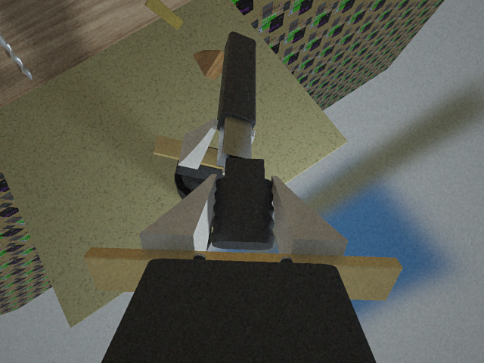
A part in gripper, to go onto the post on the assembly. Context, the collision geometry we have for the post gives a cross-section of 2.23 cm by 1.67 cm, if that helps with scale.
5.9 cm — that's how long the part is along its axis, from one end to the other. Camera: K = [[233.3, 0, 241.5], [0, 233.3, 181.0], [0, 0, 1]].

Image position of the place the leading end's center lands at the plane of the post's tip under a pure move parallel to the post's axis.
(244, 165)

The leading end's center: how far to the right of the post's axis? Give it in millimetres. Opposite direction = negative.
8

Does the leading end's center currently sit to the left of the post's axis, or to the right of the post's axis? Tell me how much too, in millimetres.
Right, 8 mm

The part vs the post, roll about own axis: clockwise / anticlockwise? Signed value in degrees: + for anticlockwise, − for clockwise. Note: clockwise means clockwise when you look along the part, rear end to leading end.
20.1

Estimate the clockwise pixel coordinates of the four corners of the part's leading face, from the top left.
(225, 157), (264, 158), (261, 174), (227, 173)

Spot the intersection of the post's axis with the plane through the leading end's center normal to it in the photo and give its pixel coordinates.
(233, 163)

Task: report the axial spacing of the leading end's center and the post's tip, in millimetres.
1 mm

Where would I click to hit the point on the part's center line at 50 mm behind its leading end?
(242, 231)

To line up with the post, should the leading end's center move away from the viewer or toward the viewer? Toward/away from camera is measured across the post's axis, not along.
Toward

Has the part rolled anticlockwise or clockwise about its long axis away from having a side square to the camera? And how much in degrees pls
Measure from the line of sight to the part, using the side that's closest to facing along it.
Clockwise, 0.3°

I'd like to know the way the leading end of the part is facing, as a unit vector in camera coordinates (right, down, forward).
[0.03, -0.88, 0.48]

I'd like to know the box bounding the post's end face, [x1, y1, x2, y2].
[216, 152, 251, 170]
